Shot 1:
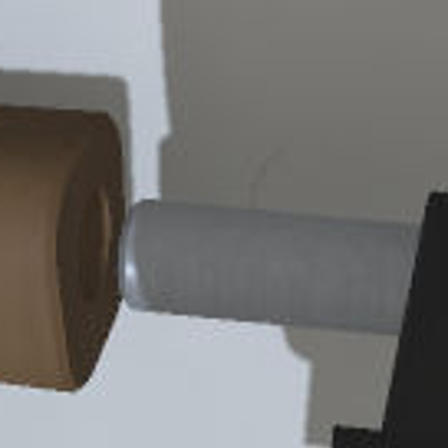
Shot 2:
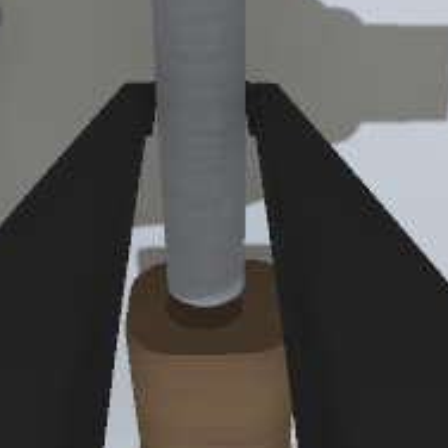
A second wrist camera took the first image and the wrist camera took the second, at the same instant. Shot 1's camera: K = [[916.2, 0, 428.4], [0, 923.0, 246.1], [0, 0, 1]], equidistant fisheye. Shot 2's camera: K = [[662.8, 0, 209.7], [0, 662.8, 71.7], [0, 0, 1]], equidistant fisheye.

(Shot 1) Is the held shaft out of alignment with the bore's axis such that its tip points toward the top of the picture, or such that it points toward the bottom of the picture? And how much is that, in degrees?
0 degrees
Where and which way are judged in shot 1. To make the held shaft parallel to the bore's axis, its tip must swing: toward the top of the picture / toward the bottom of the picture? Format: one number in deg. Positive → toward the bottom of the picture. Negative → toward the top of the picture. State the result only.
0
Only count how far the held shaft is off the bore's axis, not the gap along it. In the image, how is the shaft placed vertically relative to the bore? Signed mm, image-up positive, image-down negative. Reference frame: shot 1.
-0.8 mm
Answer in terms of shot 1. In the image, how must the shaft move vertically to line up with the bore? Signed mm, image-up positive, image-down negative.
+0.8 mm
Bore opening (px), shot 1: [94, 244]
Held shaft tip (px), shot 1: [129, 253]
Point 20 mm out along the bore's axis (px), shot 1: [219, 256]
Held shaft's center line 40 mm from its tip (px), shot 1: [388, 278]
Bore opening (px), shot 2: [204, 304]
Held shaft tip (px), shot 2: [206, 286]
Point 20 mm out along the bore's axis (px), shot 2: [202, 233]
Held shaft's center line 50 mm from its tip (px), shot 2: [200, 76]
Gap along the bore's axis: 6.0 mm
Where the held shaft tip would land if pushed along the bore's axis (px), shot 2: [206, 307]
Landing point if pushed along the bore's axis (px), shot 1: [93, 249]
